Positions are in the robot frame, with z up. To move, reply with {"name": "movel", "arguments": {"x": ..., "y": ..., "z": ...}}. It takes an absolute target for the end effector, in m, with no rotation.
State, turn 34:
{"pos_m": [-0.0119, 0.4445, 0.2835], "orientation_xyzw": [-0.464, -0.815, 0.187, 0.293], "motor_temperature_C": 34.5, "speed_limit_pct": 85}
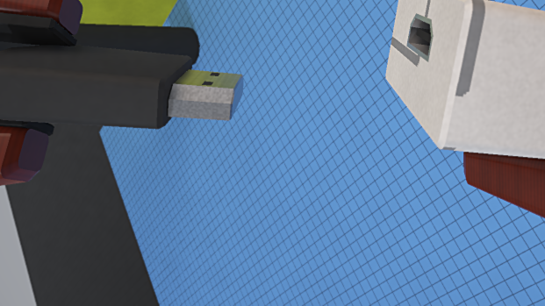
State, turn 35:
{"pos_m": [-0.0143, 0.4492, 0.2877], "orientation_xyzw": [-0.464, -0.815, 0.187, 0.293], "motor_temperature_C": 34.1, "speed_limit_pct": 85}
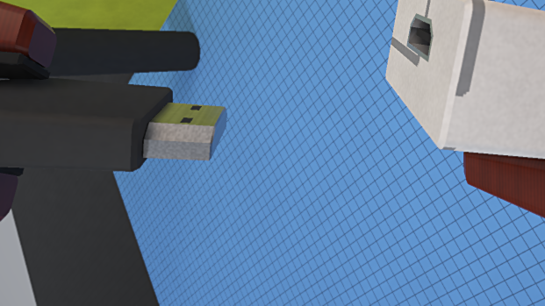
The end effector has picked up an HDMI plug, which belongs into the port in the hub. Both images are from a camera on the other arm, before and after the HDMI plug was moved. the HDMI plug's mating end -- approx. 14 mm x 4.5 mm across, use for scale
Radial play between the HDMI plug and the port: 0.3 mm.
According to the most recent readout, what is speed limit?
85%
